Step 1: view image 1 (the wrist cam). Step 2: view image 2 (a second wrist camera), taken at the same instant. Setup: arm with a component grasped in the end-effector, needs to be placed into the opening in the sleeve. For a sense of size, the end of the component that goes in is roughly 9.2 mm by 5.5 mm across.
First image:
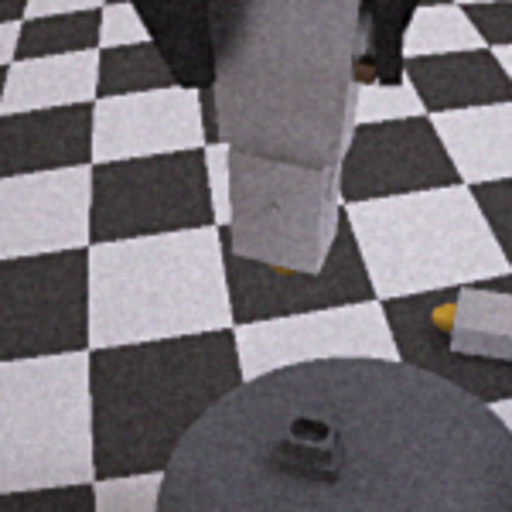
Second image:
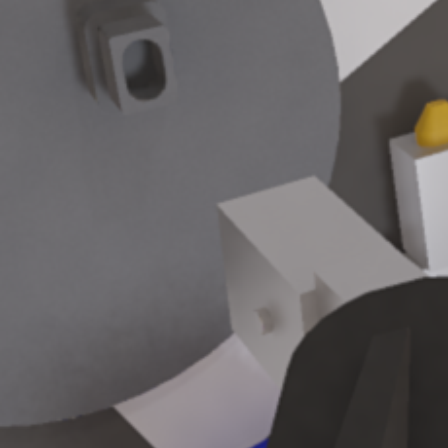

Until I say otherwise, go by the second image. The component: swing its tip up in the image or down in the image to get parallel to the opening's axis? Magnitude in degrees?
down, 2.8 degrees
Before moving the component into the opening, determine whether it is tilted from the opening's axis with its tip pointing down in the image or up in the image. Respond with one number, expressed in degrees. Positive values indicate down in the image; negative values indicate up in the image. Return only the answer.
-2.8
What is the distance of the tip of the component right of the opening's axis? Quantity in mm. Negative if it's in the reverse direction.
-4
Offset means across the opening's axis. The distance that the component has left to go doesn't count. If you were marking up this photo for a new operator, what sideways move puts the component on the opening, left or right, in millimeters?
Right, 4 mm
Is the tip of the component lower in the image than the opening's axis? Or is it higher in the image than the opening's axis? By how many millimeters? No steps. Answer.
0 mm
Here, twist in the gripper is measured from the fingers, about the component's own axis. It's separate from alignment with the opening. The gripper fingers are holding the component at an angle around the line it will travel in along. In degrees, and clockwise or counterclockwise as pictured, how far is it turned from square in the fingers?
12.4 degrees, clockwise
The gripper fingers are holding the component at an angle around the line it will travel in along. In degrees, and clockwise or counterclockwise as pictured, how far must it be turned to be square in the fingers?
12.4 degrees, counterclockwise
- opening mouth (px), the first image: (309, 429)
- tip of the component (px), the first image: (285, 270)
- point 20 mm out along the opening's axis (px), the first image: (304, 385)
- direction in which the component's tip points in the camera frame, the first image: [-0.11, 0.79, 0.60]
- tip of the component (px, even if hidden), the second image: (250, 228)
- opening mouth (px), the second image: (144, 70)
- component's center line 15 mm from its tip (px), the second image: (303, 284)
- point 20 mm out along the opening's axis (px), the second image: (180, 108)
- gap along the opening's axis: 63 mm
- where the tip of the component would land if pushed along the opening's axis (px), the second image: (117, 76)
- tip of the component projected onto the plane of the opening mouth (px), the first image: (304, 443)
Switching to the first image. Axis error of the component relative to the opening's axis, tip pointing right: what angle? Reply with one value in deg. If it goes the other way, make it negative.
-4.0
